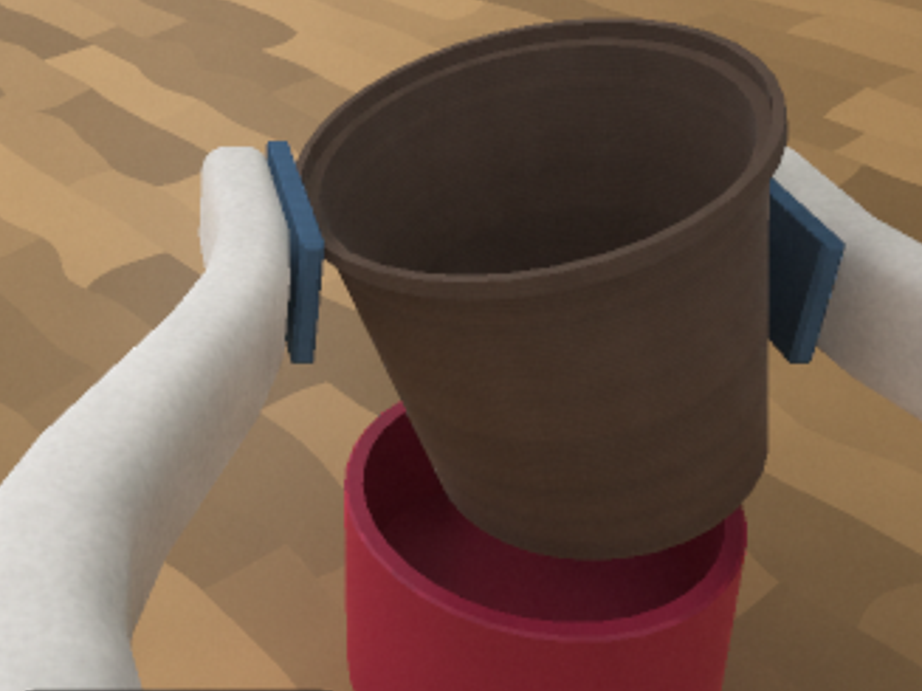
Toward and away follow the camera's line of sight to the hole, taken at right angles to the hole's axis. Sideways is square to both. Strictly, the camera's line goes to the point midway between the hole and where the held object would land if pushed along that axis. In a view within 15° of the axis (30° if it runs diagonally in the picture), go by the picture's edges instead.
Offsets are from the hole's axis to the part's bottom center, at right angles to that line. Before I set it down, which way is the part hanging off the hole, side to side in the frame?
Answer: Right

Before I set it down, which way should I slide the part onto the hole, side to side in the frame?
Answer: Left

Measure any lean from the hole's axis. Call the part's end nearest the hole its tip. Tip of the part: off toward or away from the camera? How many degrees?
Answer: Away, 6°

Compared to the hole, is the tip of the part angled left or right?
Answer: Right.

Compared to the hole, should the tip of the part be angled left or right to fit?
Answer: Left.

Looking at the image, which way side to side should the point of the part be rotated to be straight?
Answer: Left

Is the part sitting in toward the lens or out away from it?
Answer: out
